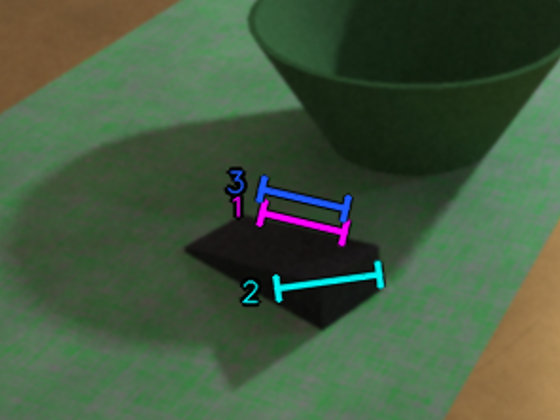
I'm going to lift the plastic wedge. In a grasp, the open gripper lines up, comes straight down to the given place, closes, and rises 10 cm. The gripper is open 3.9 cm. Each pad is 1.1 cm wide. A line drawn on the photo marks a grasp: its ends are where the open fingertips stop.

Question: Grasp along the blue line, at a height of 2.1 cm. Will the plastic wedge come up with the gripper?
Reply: No.
